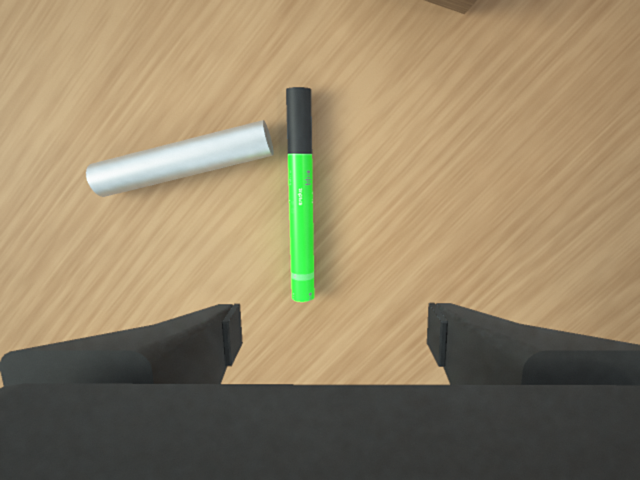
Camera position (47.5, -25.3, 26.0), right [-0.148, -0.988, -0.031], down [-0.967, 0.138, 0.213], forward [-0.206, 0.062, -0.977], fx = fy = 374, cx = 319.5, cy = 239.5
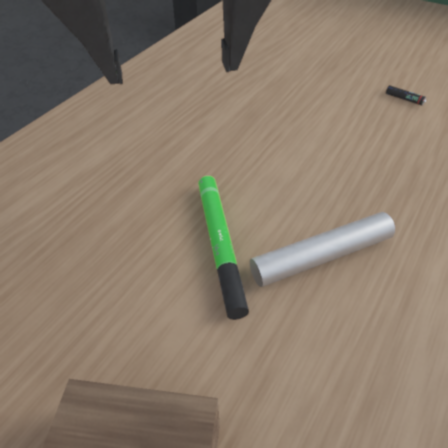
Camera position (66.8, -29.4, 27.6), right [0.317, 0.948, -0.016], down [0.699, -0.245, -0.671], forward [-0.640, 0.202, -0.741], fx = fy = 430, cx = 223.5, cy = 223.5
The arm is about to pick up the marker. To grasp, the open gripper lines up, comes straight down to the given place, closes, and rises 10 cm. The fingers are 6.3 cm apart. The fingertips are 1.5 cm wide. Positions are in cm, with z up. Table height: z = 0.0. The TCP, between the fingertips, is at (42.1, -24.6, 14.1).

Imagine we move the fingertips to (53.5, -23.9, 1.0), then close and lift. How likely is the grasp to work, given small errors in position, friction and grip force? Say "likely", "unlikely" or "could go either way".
unlikely

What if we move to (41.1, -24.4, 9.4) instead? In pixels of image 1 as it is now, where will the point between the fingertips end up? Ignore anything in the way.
(332, 300)
